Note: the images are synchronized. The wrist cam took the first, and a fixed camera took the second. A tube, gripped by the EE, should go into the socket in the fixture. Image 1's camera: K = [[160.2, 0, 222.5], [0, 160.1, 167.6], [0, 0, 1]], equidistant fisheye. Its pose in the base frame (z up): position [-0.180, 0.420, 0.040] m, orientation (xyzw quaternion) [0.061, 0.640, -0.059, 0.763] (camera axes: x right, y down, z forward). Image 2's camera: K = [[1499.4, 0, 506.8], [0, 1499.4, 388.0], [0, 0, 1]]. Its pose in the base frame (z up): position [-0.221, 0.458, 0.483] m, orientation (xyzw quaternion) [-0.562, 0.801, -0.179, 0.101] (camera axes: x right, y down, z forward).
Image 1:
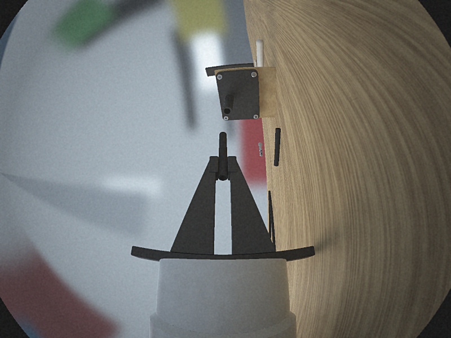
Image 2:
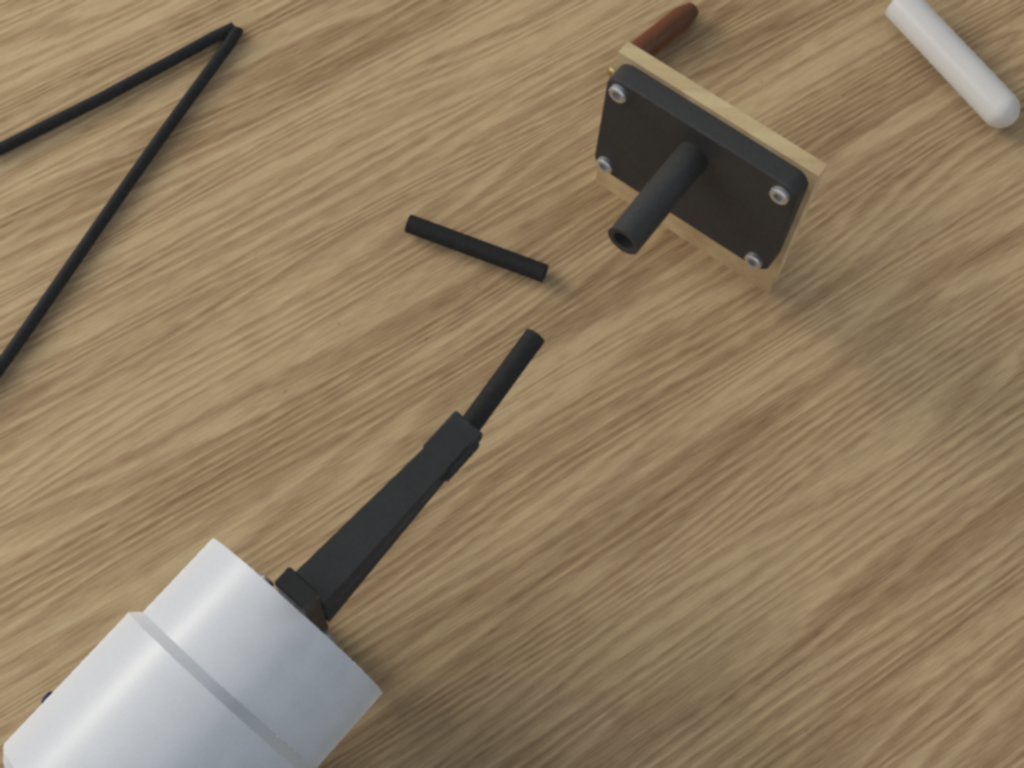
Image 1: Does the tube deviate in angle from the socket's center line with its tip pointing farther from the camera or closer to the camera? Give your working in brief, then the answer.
Tip at [222, 134]
50 mm back along its center line: [222, 173]
If it were straight, that would be at [215, 175]
The difference has a component of 2.7 px closer to the camera
At about 0.9 px/mm, that's 2.7 / 0.9 = 3.0 mm
Its back end leans asin(3.0 / 50) = 3° that way, so its tip points farther from the camera
=> farther
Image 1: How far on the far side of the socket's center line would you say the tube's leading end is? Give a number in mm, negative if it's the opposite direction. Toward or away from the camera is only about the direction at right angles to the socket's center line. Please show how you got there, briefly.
Image 1: tip at [222, 134], socket at [227, 111]
Image 2: tip at [535, 335], socket at [623, 241]
Let g be the gap along the axis, d the offset away from image 1's camera, and s the offset to the right in image 1
s ≈ 0.2 mm
In image 1 it looks 22.6 mm out along the axis: 0.46 g + 0.89 d = 22.6
In image 2 it looks 39.4 mm out along the axis: 0.89 g - 0.03 d + 0.46 s = 39.4
Solving: g = 44.3 mm, d = 2.5 mm
=> 2.5
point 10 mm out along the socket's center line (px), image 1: [226, 115]
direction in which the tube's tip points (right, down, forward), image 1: [0.00, -0.71, 0.71]
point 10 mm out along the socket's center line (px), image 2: [605, 263]
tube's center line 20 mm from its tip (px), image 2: [498, 386]
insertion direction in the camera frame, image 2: [0.59, -0.73, 0.34]
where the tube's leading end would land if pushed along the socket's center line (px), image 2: [616, 236]
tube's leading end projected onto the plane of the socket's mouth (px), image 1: [226, 113]
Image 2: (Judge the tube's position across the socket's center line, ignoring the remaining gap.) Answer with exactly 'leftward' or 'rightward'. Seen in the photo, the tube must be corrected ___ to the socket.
rightward
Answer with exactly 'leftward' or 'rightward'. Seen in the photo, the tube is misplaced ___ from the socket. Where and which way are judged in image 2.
leftward
